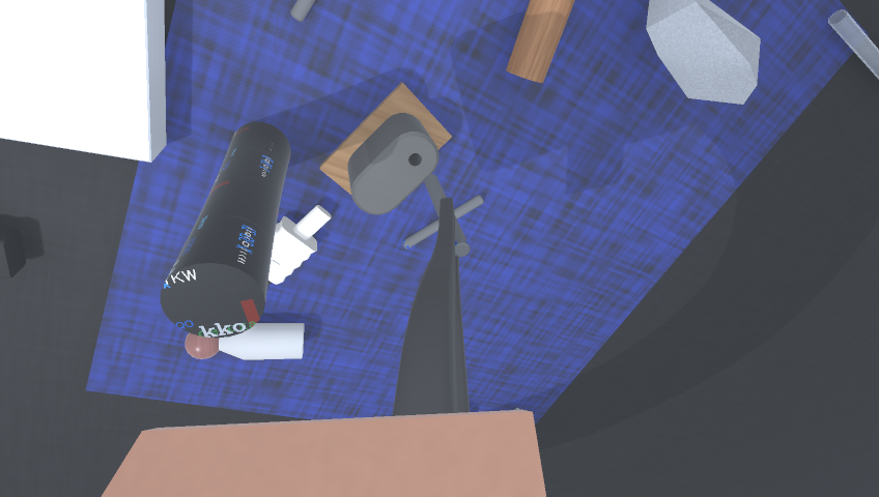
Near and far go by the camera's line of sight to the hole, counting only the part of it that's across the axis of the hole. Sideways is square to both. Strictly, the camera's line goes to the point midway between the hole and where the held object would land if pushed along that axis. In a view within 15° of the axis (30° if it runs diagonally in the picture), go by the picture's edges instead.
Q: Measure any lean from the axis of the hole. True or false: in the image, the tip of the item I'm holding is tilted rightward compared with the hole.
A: True
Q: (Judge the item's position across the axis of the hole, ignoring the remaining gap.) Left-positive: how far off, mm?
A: -1.8 mm
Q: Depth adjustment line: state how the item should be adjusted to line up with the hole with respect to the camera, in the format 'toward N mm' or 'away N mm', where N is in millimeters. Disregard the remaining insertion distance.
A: toward 2.5 mm
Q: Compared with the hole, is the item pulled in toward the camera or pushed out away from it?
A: Pushed out
